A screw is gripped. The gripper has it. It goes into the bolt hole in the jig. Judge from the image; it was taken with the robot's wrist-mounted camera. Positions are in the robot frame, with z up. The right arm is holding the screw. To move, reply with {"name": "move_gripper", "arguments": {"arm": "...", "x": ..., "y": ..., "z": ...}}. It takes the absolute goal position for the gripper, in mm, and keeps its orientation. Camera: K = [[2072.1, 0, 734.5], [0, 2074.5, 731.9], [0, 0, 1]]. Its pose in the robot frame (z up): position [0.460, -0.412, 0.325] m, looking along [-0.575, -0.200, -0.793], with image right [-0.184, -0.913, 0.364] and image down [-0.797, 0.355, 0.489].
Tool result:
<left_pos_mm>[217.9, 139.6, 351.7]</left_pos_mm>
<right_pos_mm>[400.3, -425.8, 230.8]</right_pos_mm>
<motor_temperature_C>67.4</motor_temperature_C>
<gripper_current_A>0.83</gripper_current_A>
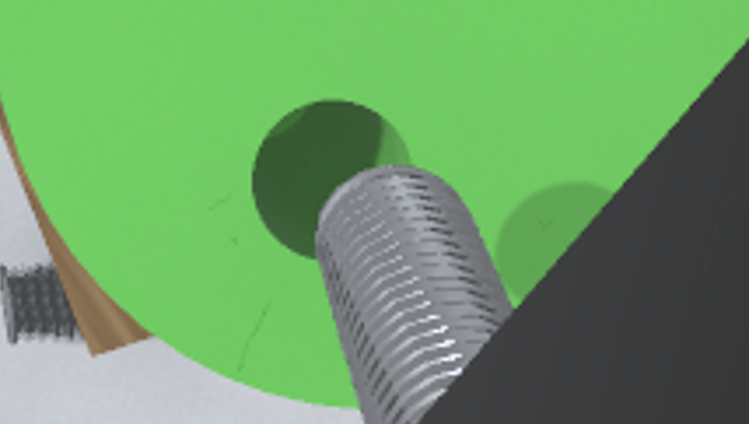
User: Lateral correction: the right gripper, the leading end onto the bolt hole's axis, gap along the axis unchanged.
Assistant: {"name": "move_gripper", "arguments": {"arm": "right", "x": 399.5, "y": -425.0, "z": 230.8}}
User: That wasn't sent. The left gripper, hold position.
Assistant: {"name": "move_gripper", "arguments": {"arm": "left", "x": 217.9, "y": 139.6, "z": 351.7}}
